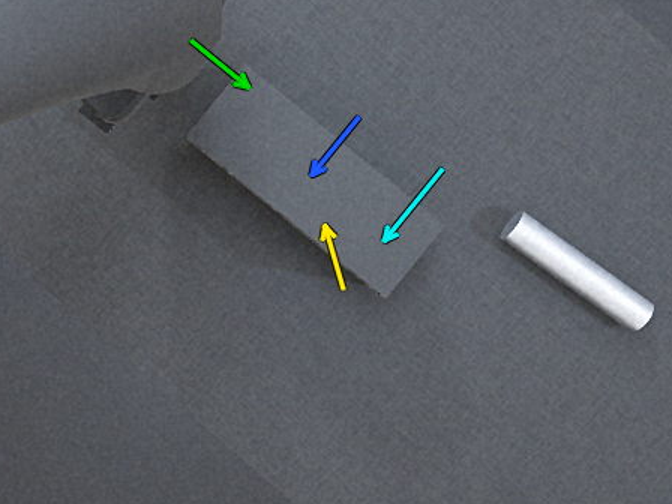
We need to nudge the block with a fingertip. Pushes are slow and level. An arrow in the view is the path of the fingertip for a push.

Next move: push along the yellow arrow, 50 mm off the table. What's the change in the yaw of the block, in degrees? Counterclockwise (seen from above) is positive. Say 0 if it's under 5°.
14
